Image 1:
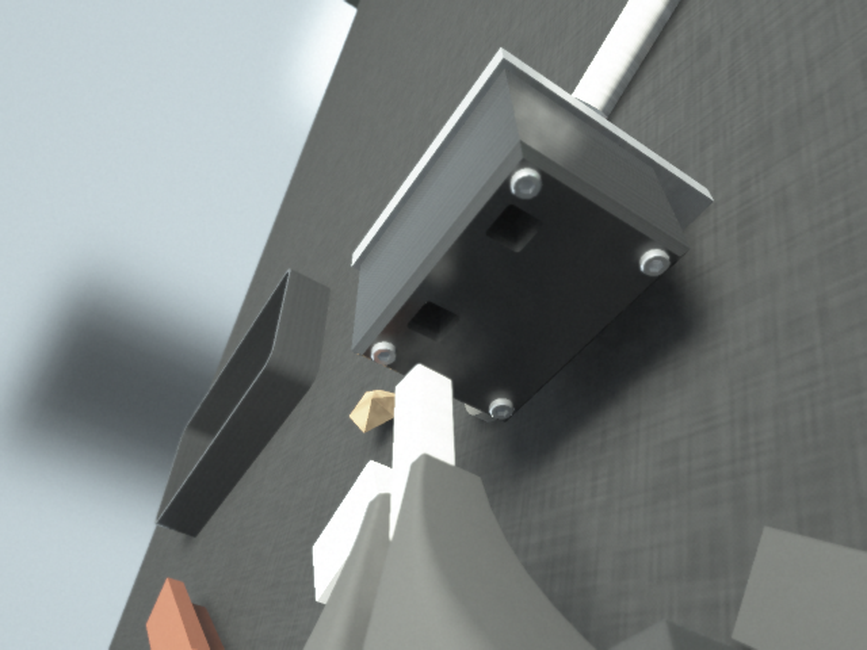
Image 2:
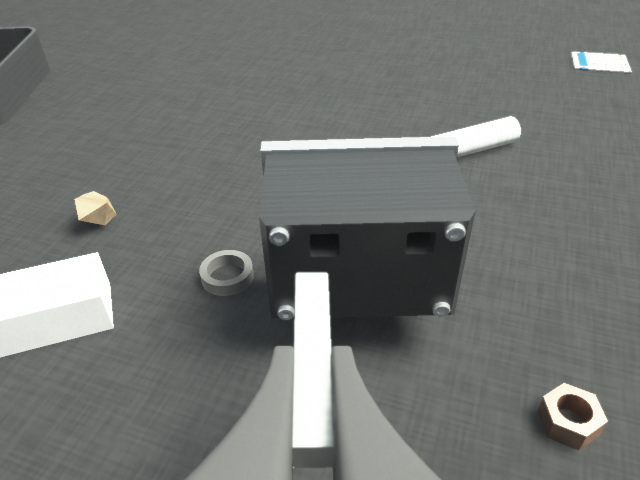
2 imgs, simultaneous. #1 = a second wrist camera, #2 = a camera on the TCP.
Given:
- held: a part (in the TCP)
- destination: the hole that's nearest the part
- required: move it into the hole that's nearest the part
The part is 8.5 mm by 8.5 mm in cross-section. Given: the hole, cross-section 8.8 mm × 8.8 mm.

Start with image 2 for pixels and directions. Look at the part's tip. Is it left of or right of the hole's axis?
Left
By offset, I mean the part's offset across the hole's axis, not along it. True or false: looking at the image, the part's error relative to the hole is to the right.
False
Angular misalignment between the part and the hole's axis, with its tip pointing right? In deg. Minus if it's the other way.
-1
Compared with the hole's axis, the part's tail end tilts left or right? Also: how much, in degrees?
Right, 1°
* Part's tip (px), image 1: (423, 385)
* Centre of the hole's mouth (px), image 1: (433, 322)
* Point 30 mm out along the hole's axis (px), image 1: (435, 427)
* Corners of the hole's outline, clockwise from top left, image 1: (427, 299), (462, 317), (439, 343), (405, 326)
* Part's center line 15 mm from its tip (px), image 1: (423, 442)
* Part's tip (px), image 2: (311, 284)
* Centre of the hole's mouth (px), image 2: (324, 245)
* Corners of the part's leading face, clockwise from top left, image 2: (295, 272), (327, 272), (327, 295), (296, 295)
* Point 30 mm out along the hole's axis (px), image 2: (326, 323)
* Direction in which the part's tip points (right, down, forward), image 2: [-0.01, -0.65, 0.76]
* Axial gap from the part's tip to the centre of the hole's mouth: 16 mm
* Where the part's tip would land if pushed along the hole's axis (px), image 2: (311, 245)
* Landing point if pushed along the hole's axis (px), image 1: (423, 333)
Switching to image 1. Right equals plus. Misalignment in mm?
-2 mm
